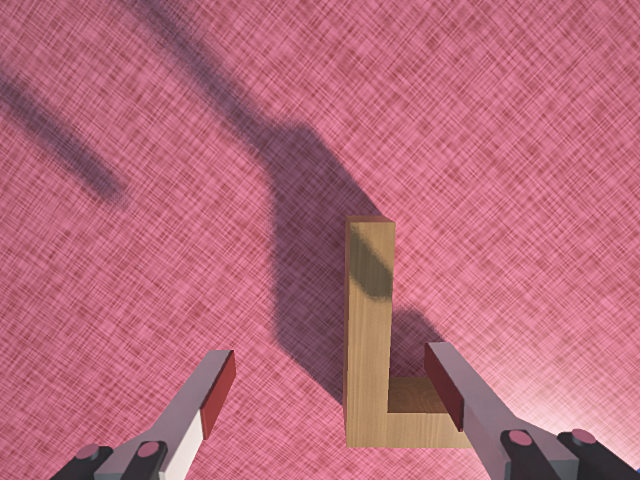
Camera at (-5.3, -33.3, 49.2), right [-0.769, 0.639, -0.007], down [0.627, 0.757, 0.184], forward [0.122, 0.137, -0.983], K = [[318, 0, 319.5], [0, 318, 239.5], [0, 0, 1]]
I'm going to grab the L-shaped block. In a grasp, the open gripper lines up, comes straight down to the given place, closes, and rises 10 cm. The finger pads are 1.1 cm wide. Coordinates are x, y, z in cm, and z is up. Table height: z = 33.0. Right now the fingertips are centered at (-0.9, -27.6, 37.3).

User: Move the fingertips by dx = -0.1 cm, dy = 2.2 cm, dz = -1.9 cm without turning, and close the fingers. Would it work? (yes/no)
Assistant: yes

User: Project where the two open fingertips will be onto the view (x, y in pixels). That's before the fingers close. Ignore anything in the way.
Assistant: (278, 370) and (440, 365)
